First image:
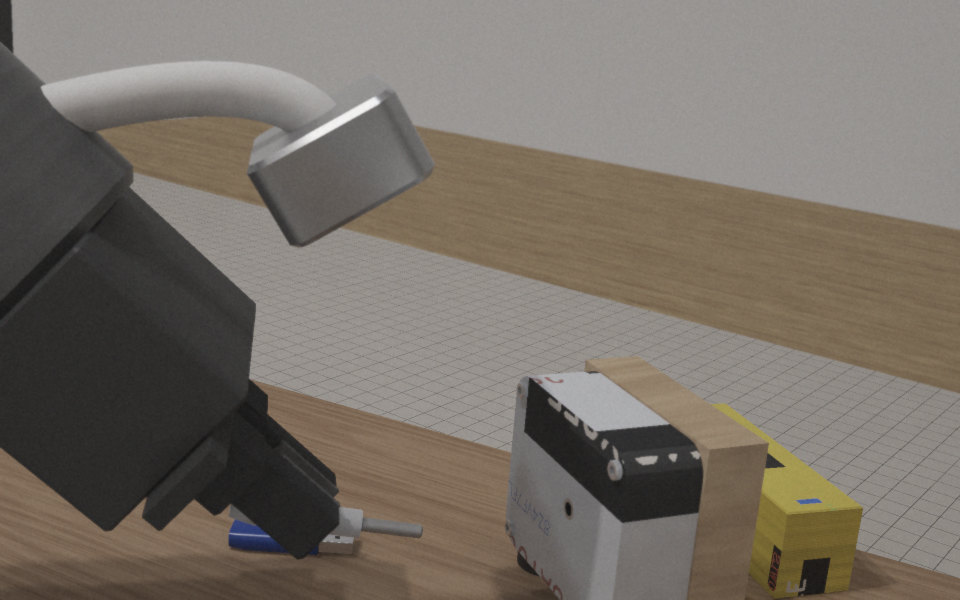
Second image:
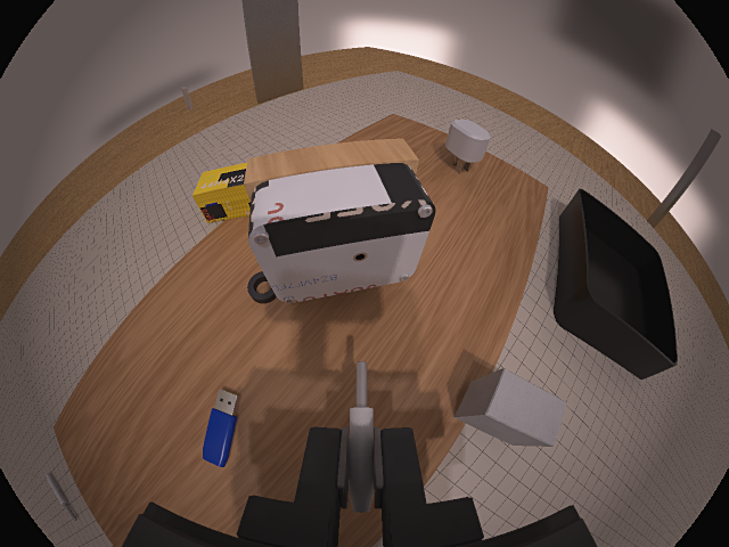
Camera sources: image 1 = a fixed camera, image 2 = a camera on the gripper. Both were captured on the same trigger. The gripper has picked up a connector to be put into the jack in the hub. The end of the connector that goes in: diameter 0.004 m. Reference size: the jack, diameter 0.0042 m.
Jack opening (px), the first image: (568, 509)
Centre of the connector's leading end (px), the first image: (421, 531)
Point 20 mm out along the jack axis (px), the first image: (506, 516)
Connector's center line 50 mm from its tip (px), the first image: (247, 509)
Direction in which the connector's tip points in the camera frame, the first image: [0.97, 0.16, 0.20]
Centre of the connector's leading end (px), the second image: (361, 362)
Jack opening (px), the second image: (360, 257)
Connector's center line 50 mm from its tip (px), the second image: (361, 498)
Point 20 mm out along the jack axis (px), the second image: (372, 298)
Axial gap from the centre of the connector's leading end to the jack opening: 42 mm
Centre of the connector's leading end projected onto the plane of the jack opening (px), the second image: (339, 269)
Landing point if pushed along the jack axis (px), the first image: (552, 515)

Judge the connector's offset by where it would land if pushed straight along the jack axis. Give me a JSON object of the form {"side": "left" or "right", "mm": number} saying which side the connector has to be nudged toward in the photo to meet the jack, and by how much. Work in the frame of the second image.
{"side": "right", "mm": 10}

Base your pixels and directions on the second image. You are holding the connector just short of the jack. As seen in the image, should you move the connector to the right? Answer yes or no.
Yes

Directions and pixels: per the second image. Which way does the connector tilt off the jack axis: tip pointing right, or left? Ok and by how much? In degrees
Right, 13°

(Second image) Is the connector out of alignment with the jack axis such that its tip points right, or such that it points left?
Right

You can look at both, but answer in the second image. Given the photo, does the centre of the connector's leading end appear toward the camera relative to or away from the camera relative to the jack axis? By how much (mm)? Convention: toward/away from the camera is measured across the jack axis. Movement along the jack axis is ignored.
Away, 5 mm

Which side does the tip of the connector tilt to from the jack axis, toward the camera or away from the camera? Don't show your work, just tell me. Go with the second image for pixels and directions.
Away

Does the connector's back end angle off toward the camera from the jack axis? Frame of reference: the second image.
Yes

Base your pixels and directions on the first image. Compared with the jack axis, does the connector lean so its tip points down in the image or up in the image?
Down

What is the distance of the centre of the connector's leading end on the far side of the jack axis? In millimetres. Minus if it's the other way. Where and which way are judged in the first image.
+11

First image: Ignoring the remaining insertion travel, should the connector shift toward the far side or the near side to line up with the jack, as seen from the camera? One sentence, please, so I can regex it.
It should shift toward the near side.
